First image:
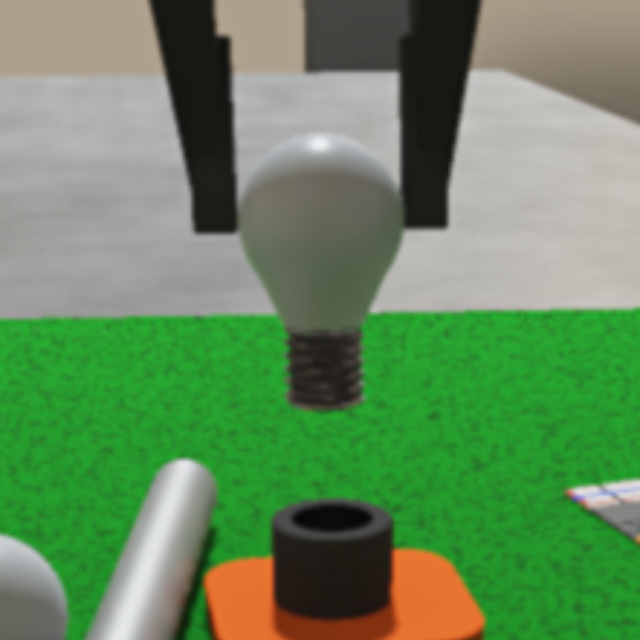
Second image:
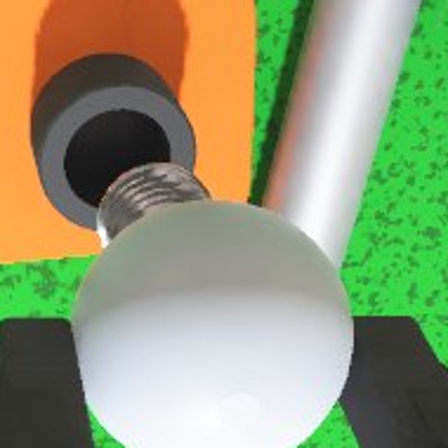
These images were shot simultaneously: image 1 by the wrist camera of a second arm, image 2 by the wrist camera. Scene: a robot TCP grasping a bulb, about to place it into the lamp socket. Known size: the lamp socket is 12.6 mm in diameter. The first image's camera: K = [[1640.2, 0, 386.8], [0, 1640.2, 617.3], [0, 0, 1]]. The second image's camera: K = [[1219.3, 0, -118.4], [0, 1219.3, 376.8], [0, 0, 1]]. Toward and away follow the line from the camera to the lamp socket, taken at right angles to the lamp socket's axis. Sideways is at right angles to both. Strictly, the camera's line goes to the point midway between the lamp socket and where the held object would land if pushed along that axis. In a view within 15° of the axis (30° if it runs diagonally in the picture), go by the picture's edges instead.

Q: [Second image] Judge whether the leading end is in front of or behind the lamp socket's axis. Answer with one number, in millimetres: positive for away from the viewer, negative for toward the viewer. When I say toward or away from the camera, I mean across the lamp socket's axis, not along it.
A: -0.4
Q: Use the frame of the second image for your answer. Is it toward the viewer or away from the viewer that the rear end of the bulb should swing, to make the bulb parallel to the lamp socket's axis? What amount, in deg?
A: 1.7° toward
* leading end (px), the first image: [325, 402]
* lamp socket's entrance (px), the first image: [332, 517]
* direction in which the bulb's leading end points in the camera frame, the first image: [0.01, 0.93, 0.38]
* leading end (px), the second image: [152, 213]
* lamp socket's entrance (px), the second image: [117, 160]
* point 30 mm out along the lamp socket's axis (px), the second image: [162, 267]
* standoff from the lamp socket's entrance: 18.5 mm
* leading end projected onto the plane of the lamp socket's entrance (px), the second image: [126, 153]
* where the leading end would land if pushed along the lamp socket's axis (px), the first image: [326, 520]
